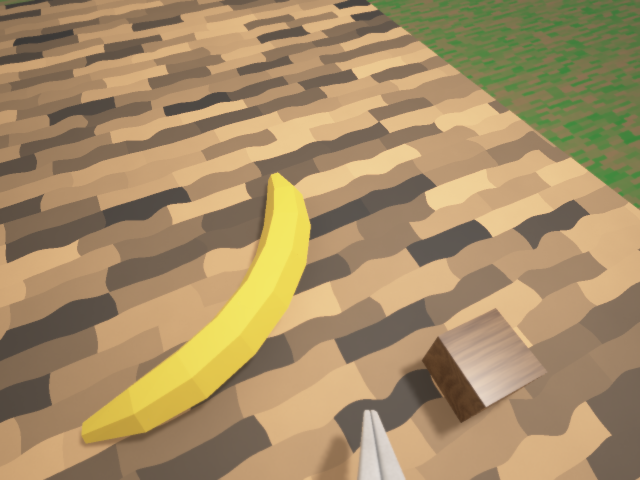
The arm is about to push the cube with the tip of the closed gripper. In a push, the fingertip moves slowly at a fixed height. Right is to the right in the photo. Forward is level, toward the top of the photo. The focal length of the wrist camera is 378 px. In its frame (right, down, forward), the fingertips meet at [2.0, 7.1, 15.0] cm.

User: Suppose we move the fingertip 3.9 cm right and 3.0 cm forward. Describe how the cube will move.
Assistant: It slides, and turns clockwise by about 15° (seen from above).
